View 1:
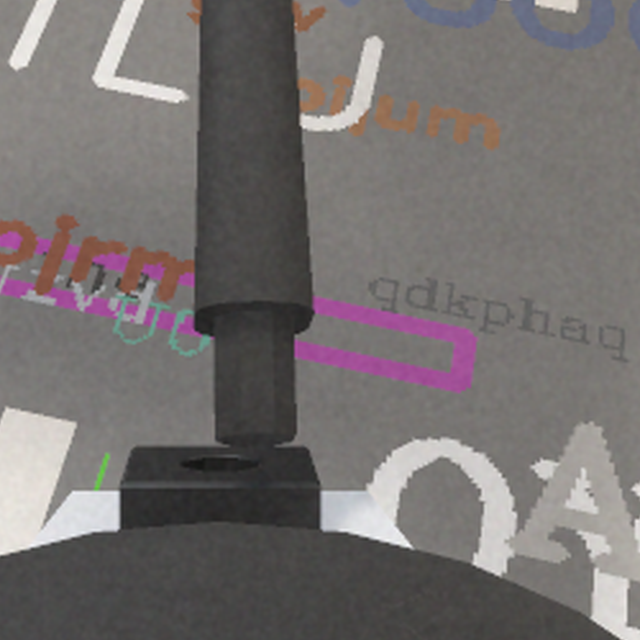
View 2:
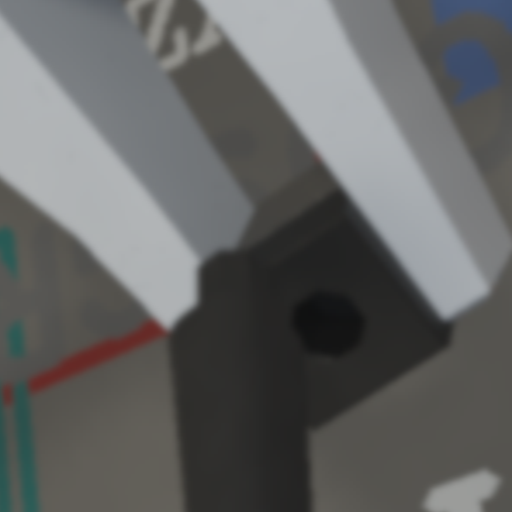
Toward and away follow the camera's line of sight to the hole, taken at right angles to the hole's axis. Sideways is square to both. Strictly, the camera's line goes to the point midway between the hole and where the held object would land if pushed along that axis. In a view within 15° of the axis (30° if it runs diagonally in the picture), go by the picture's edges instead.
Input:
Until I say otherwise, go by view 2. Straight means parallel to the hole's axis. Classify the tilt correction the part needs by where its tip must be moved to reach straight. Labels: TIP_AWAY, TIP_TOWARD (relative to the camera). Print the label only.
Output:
TIP_AWAY

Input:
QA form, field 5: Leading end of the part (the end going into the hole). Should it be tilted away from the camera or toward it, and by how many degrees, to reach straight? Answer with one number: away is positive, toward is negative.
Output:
10°

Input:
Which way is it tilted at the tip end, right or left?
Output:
left

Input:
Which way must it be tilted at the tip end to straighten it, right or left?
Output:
right

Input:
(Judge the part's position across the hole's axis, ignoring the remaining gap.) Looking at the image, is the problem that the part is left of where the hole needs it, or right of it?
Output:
It's left of it.

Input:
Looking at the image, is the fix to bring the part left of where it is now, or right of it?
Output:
The fix is to bring it right.

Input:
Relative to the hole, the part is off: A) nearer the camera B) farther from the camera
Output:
A
